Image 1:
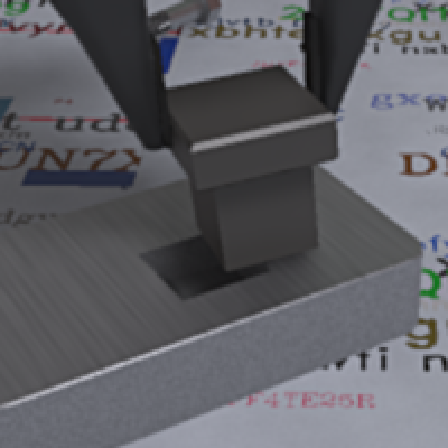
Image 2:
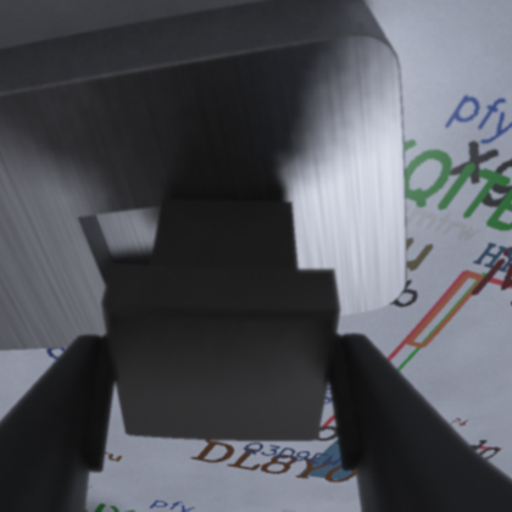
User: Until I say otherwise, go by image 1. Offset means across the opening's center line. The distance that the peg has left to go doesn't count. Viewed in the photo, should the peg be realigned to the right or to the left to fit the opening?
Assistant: Left

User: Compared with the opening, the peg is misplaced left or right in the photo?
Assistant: Right

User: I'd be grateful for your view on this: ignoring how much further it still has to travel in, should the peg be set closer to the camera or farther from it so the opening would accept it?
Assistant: closer

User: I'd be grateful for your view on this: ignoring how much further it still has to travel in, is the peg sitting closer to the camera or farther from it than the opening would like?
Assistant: farther

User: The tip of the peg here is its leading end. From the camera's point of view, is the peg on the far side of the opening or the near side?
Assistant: The far side

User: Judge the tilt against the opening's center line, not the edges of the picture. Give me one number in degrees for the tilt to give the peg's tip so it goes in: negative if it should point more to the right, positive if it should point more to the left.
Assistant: +3°

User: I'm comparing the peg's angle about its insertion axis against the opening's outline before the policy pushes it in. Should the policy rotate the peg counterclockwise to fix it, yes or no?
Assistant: Yes.

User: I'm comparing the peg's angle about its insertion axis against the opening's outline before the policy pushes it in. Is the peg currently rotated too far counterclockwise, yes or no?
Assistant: No.

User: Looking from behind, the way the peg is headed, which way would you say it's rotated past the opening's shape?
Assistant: Clockwise.
